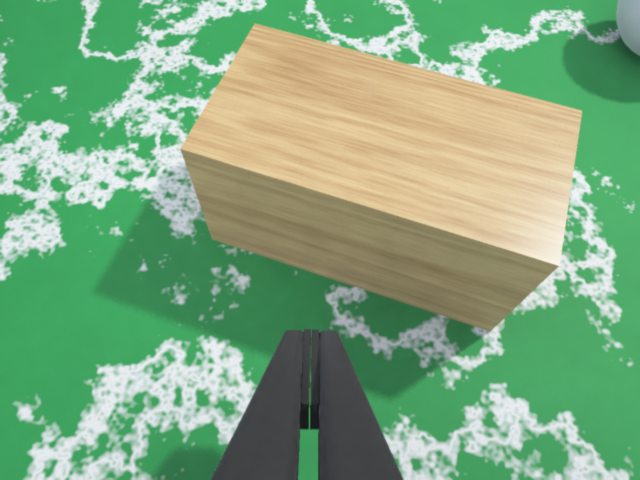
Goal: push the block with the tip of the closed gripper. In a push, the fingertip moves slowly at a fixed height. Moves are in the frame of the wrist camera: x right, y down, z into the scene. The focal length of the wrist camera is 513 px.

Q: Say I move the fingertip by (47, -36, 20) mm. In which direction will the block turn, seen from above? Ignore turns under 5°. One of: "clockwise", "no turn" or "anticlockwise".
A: anticlockwise
